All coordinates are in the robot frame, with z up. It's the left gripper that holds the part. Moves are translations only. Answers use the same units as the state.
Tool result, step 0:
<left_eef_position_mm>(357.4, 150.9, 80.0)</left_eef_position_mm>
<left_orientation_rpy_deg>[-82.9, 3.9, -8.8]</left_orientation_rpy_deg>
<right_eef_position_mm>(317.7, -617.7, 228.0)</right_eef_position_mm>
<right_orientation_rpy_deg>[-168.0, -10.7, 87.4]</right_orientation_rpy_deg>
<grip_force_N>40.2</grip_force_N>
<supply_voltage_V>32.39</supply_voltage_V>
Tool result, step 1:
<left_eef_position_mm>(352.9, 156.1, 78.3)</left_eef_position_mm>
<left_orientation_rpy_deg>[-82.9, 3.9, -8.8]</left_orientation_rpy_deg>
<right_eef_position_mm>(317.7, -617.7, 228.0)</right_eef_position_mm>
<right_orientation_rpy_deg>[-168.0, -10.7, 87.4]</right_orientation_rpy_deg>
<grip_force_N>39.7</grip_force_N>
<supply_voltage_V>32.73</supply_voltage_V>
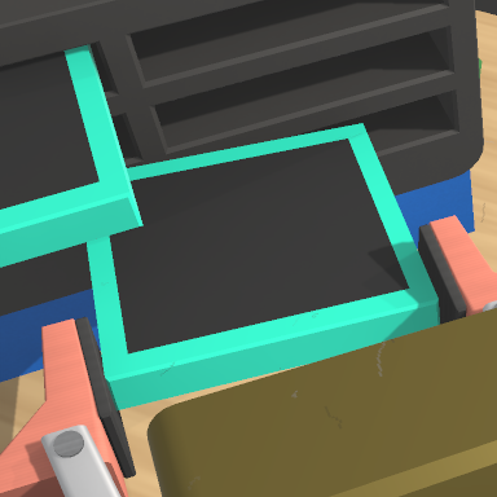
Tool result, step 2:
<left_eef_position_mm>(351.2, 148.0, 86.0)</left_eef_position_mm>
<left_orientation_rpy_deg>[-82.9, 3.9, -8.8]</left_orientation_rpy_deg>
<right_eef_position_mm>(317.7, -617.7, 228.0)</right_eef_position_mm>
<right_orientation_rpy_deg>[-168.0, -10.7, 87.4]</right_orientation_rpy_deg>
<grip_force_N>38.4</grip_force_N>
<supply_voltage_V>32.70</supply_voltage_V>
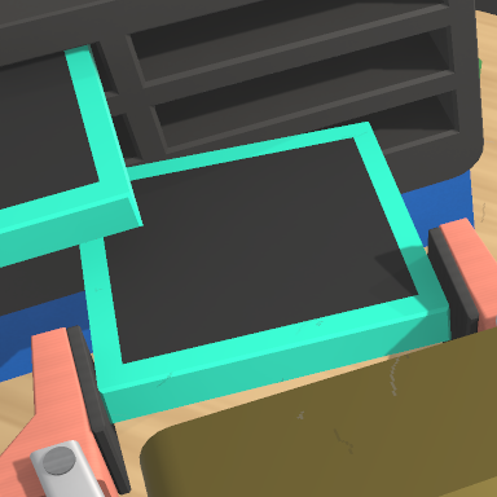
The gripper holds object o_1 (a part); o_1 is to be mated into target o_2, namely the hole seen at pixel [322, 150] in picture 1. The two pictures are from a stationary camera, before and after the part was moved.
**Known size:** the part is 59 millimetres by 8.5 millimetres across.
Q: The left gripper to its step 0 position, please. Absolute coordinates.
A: (357.4, 150.9, 80.0)
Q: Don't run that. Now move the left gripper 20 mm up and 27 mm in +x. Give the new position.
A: (378.2, 148.0, 106.0)
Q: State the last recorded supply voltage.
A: 32.70 V
